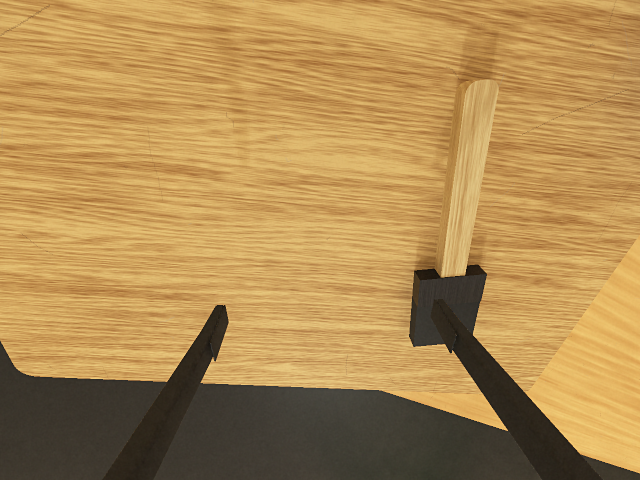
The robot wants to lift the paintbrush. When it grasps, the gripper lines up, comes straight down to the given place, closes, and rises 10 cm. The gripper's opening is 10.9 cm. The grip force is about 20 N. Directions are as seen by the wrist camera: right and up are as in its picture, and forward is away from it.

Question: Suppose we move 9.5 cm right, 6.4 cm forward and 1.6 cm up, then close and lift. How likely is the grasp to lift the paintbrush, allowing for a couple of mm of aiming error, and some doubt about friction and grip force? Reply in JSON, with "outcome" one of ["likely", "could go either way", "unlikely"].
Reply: {"outcome": "likely"}
